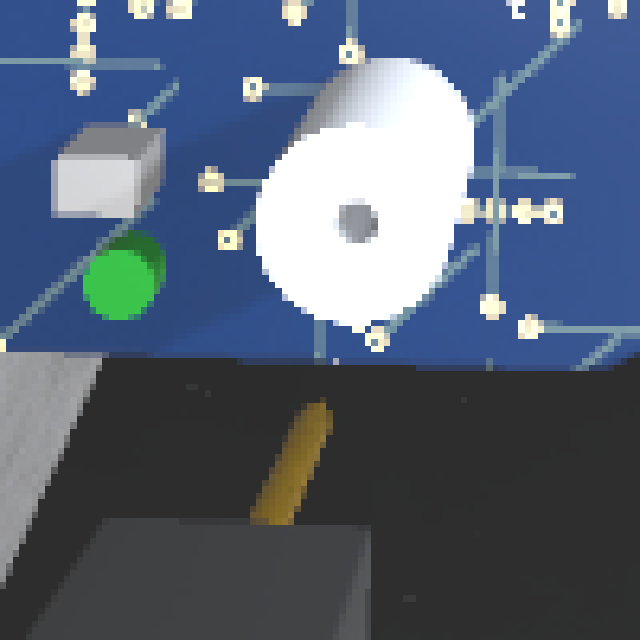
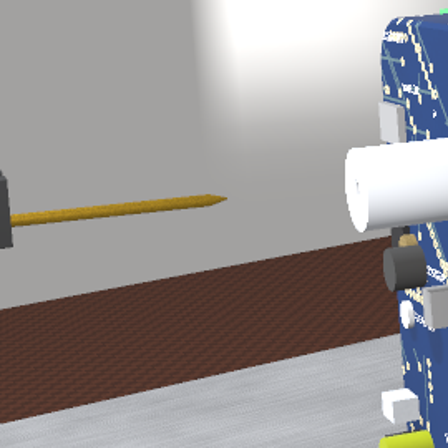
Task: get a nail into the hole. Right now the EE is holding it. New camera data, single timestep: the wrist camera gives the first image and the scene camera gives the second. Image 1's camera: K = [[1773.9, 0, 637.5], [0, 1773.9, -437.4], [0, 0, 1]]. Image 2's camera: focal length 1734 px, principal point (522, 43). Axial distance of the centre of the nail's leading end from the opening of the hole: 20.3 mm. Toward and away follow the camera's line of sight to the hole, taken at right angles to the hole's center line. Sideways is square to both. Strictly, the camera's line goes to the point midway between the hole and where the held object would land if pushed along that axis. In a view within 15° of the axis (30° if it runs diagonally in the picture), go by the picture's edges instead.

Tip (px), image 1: (322, 403)
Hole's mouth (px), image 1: (354, 224)
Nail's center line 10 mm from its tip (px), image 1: (287, 480)
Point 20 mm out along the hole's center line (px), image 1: (295, 359)
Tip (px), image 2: (227, 198)
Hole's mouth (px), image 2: (356, 190)
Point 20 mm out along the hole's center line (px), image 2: (227, 206)
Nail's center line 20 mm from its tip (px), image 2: (88, 212)
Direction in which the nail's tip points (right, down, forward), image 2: [0.96, -0.08, 0.27]
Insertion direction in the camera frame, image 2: [0.93, -0.09, 0.35]
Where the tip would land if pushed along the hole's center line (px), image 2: (359, 182)
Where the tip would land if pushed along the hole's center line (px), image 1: (376, 258)

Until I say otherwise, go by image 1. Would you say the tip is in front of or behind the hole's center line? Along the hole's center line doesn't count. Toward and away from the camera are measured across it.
Behind

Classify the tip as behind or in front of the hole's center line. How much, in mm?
1.5 mm behind

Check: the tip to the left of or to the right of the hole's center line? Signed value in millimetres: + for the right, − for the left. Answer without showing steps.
2.2

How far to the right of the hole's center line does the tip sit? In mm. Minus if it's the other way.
2.2

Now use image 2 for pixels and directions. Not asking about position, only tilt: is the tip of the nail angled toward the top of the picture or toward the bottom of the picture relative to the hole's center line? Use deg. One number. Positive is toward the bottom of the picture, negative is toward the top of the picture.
1

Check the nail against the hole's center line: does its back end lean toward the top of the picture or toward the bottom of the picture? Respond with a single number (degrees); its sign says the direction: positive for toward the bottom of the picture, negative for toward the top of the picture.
-1
